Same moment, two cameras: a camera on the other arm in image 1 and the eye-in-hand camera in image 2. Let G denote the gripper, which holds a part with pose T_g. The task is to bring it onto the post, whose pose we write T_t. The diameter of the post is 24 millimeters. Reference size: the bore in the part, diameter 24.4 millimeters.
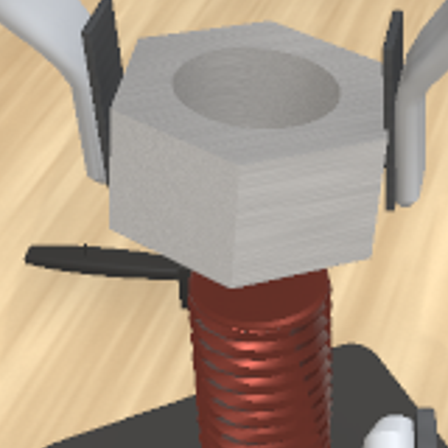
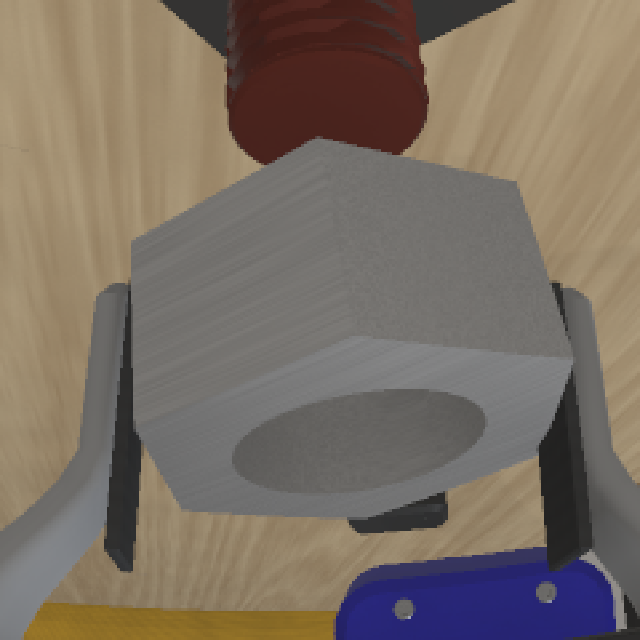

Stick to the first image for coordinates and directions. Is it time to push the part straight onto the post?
No. Tilt the part's back end 6° to the left and 3° toward the viewer, pivoting on its leading end. Shift the part 0.0012 m to the right and 0.0033 m away from the viewer. Then guide it straight on.
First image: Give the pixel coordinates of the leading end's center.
(247, 203)
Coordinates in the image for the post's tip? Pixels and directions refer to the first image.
(258, 278)
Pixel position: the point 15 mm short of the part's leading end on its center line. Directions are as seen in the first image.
(254, 118)
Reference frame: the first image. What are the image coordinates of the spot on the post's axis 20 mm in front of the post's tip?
(254, 177)
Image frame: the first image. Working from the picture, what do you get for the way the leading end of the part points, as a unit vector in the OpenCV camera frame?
[-0.08, 0.84, 0.54]
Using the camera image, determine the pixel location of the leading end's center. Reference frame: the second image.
(331, 272)
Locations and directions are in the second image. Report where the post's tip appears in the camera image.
(328, 123)
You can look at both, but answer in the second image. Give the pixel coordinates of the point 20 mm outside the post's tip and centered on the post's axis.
(338, 276)
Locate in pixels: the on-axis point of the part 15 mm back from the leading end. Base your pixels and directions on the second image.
(352, 398)
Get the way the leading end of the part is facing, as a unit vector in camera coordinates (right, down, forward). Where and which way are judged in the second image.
[-0.08, -0.73, 0.68]
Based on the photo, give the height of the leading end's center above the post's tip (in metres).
0.0176
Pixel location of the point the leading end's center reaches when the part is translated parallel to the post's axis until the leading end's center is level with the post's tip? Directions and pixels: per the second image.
(323, 142)
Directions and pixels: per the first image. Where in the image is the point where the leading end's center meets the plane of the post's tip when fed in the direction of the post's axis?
(251, 291)
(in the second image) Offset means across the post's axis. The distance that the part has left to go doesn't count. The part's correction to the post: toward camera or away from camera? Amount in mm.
Toward camera, 3.5 mm.
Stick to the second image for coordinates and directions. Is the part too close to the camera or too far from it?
Too far
